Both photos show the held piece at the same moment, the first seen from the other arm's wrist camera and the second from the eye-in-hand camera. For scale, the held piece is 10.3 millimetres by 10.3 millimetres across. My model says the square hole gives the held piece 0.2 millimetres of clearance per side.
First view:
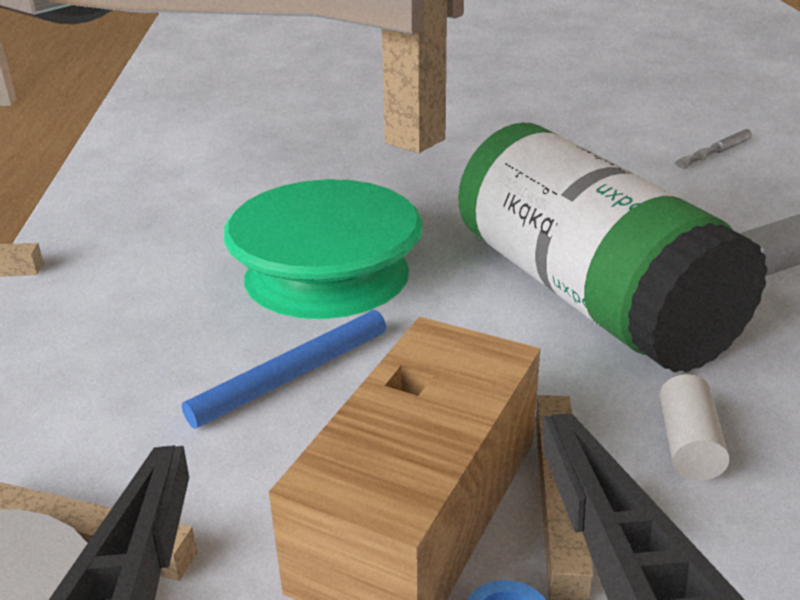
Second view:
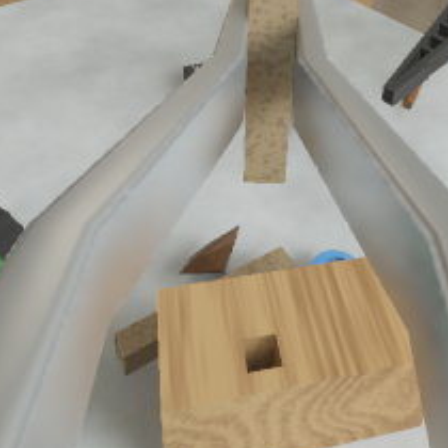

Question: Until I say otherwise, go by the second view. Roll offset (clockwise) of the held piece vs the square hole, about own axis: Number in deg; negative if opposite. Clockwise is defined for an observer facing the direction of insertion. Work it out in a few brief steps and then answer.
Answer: Across its tip, its midline runs from [244, 168] to [285, 170]
Matched to the square hole, that would run from [244, 171] to [284, 167]
So it's rolled about 12° clockwise
Final answer: +12

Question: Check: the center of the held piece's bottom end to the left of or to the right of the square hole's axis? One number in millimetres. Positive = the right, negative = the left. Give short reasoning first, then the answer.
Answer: Tip at [264, 169], square hole at [261, 352]
Gap along the axis ≈ 71.3 mm
Pushed straight in, it lands at [255, 348]
Its miss has a component of 6.4 px to the left
Scale that way ≈ 3.27 px/mm
Offset = 6.4 / 3.27 = 2.0 mm
Final answer: -2.0

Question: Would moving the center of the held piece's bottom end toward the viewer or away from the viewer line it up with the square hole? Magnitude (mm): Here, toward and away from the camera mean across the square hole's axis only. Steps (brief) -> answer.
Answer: The second view: tip at [264, 169], square hole at [261, 352]
The first view: tip at [415, 142], square hole at [409, 380]
Let g be the gap along the axis, d the offset away from the second view's camera, and s the offset to the right in the second view
s ≈ -2.0 mm
In the second view it looks 40.4 mm out along the axis: 0.55 g + 0.83 d + 0.01 s = 40.4
In the first view it looks 56.7 mm out along the axis: 0.79 g - 0.39 d - 0.47 s = 56.7
Solving: g = 71.3 mm, d = 1.5 mm
Final answer: toward, 1.5 mm
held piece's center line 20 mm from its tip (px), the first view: [414, 59]
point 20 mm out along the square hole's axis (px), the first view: [408, 321]
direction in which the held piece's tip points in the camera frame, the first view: [0.02, 0.84, 0.54]
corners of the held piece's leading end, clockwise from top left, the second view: [245, 155], [285, 156], [285, 184], [243, 183]
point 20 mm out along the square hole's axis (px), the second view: [264, 309]
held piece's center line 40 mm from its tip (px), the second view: [271, 33]
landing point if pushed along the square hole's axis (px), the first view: [417, 378]
